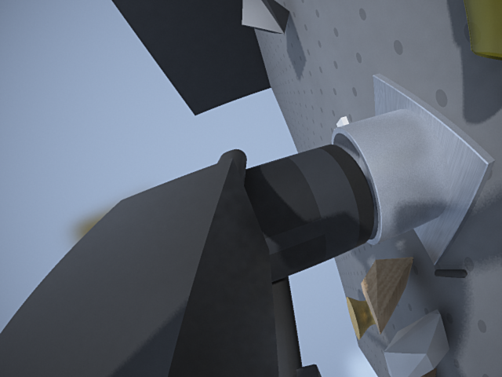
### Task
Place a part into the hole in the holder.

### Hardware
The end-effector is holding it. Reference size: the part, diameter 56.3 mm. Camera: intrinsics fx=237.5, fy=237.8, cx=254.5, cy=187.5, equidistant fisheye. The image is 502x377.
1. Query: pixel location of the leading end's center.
[344, 194]
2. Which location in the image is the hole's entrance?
[353, 186]
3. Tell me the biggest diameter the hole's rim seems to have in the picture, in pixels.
111
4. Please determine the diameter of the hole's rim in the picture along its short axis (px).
30
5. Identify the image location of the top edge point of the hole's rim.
[335, 135]
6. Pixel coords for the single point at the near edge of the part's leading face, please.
[369, 186]
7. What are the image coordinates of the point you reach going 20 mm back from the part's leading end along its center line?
[312, 206]
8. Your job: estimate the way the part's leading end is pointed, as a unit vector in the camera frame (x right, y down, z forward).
[0.95, -0.30, 0.11]
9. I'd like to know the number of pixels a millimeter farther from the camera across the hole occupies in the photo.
0.5
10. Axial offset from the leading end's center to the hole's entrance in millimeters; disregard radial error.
7.2 mm
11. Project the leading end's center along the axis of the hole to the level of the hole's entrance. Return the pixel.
[356, 190]
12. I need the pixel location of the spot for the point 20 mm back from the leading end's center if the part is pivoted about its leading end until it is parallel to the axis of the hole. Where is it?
[310, 206]
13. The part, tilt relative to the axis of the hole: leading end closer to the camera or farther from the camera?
Farther
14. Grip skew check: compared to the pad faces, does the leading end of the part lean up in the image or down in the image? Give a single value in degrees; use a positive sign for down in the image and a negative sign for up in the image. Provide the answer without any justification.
5
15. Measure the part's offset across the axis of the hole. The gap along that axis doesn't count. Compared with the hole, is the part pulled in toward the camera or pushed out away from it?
Pulled in
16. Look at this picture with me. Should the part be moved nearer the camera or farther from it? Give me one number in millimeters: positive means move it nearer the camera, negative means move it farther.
-4.5 mm
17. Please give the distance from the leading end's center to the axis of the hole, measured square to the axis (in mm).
5.1
